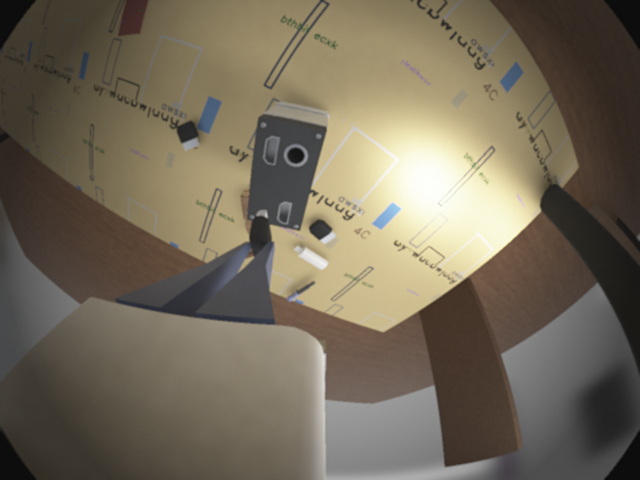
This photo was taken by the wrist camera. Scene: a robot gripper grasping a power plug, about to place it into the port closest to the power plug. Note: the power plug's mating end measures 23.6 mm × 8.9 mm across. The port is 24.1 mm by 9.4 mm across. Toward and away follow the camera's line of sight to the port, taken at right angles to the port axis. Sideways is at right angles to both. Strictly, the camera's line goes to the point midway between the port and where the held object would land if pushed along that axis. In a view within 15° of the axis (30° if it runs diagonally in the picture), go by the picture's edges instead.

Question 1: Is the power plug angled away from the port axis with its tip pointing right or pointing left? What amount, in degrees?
9 deg left
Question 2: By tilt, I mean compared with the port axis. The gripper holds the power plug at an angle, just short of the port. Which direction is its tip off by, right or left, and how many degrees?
Left, 9 degrees
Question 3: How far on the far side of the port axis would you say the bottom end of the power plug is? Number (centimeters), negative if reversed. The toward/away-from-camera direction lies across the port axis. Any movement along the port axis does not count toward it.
-0.51
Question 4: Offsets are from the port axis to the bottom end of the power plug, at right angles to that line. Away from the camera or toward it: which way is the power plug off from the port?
toward
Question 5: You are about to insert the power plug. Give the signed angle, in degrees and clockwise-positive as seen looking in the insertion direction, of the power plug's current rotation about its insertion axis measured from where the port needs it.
-14°
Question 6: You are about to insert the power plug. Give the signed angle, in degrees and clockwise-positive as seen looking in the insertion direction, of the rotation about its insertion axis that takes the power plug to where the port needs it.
+14°
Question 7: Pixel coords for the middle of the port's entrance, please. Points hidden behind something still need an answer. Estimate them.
(284, 212)
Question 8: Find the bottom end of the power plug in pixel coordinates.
(263, 220)
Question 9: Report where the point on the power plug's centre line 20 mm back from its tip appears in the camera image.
(261, 236)
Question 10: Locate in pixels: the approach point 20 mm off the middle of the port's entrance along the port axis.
(280, 225)
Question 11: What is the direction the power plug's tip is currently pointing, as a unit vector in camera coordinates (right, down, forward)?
[-0.11, -0.68, 0.72]
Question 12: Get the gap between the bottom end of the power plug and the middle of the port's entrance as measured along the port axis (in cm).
2.89
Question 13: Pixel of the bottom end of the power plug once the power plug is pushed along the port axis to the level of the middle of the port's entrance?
(270, 203)
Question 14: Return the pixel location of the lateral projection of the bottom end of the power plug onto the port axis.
(278, 231)
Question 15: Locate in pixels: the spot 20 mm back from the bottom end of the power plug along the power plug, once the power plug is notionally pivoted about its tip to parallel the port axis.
(257, 235)
